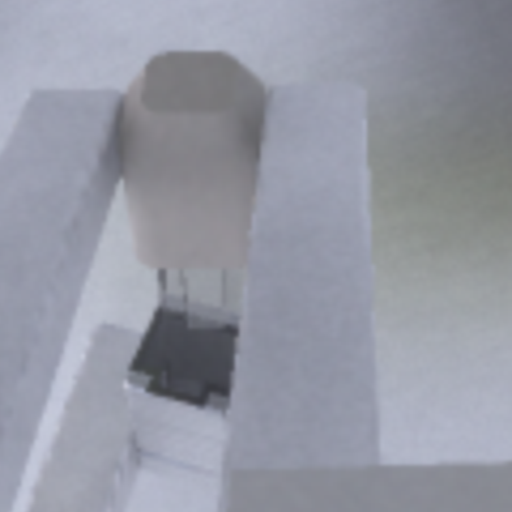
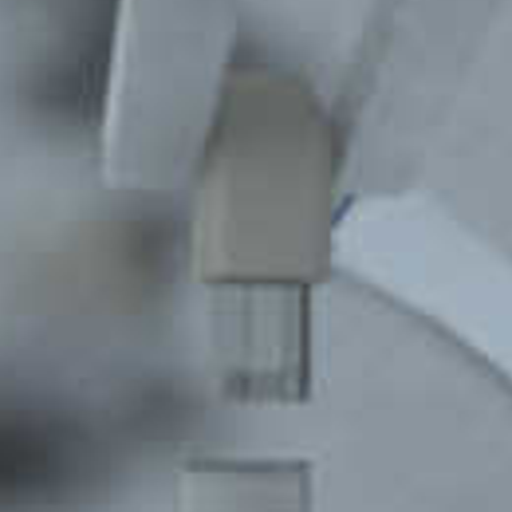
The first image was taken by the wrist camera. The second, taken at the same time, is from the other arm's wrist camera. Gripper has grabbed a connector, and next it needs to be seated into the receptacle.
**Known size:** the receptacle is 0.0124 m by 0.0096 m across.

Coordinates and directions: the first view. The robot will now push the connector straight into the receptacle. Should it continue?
Not yet. Twist the connector 18 degrees clockwise, as seen from its back end. Move the connector 2.8 mm left and 3.6 mm toward the camera. Then push it straight in.
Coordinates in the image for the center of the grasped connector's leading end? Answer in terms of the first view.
(209, 290)
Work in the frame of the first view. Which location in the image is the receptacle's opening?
(195, 351)
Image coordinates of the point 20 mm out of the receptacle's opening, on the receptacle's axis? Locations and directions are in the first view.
(183, 263)
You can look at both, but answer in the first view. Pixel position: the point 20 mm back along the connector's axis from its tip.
(201, 197)
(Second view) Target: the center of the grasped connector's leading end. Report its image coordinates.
(259, 400)
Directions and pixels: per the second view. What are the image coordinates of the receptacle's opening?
(248, 464)
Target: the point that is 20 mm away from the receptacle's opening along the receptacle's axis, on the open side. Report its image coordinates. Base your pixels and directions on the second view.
(249, 302)
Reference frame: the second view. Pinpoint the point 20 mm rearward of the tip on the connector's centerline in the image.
(261, 244)
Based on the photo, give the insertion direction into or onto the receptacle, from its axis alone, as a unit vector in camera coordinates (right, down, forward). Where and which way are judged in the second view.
[0.00, 1.00, -0.05]
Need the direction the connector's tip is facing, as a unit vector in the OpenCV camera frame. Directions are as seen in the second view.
[-0.01, 1.00, -0.05]
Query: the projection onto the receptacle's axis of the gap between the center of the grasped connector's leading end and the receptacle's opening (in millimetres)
7.7
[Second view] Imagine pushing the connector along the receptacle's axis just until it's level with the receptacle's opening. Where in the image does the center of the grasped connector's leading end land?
(258, 461)
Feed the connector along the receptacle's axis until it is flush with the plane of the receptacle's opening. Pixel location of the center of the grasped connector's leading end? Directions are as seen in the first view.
(213, 323)
